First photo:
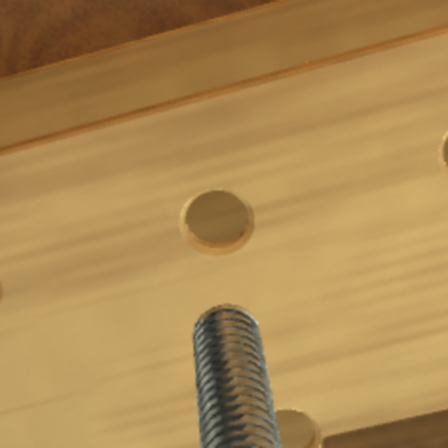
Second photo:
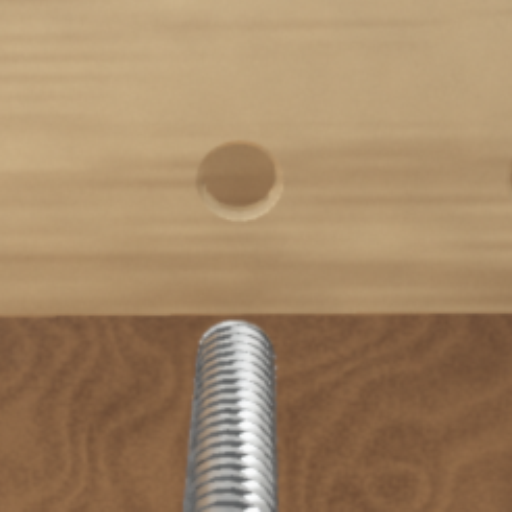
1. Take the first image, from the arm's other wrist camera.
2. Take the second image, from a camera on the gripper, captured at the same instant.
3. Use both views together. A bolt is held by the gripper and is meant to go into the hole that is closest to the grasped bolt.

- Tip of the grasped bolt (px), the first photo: [226, 332]
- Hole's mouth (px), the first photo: [217, 222]
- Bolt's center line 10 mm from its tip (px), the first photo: [235, 406]
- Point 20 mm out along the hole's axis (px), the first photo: [220, 329]
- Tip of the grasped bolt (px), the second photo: [236, 352]
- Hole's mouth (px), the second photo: [239, 180]
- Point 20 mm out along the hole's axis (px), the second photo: [248, 291]
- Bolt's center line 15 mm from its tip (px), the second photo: [231, 486]
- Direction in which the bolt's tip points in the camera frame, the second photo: [0.07, -0.29, 0.95]
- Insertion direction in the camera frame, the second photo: [0.02, -0.29, 0.96]
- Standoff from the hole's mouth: 24.6 mm
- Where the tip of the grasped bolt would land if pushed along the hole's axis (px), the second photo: [227, 205]
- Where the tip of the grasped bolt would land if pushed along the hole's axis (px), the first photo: [221, 199]

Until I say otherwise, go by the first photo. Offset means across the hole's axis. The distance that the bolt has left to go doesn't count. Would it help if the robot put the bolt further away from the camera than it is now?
Yes

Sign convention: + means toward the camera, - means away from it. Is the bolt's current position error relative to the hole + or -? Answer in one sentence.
The error is +.

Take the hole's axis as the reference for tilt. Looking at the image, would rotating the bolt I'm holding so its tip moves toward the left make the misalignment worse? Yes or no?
Yes

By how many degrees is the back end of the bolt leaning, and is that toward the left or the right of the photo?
3°, toward the right.

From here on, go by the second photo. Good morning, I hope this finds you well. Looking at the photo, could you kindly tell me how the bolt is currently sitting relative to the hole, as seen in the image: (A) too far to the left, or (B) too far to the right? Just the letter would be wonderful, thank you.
A

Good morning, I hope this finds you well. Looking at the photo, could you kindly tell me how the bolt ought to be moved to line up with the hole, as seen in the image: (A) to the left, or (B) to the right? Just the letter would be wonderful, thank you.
B

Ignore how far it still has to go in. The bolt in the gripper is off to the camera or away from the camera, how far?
Away from the camera, 2.4 mm.

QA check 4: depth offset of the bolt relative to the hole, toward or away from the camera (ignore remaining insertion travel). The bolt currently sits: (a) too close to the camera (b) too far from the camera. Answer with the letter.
b
